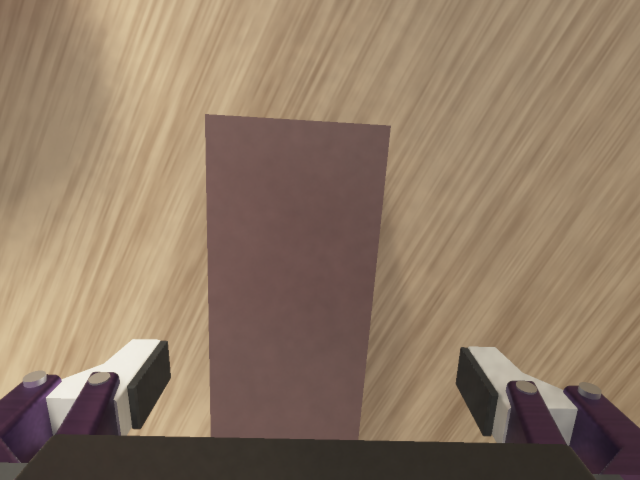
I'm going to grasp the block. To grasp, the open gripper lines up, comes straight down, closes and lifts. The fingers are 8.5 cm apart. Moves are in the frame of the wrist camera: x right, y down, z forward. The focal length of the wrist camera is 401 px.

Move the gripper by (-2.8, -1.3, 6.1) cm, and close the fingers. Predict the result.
A finger hits the block on the way in.

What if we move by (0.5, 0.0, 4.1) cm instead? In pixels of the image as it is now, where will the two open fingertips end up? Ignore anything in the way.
(222, 328) and (435, 333)

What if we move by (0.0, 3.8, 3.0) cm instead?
(200, 438) and (429, 443)

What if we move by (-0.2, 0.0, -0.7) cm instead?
(154, 366) and (460, 373)

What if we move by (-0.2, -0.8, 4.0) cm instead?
(202, 308) and (417, 313)

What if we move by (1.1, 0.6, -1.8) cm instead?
(188, 402) and (524, 409)

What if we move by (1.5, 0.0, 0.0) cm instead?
(221, 359) and (508, 365)

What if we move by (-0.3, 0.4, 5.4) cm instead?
(211, 330) and (408, 334)
